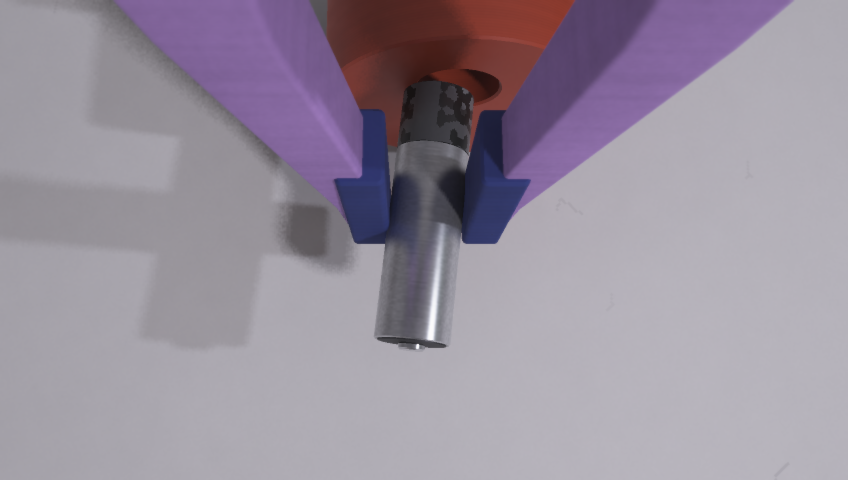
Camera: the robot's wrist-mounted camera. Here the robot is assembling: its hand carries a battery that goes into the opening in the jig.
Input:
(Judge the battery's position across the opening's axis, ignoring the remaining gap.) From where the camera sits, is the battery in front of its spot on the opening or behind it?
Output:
behind
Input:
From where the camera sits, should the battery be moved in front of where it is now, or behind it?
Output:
in front
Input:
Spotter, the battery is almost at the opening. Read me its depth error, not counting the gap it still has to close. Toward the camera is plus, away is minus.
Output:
-0.8 mm
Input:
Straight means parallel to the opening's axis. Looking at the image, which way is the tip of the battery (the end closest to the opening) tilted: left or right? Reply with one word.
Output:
right
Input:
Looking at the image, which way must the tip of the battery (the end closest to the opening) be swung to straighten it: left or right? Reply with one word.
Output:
left
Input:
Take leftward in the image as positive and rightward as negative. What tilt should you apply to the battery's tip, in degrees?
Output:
6°
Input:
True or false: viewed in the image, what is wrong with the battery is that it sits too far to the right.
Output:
False
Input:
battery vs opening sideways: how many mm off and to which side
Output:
3.7 mm, left
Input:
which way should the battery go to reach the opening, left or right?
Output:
right
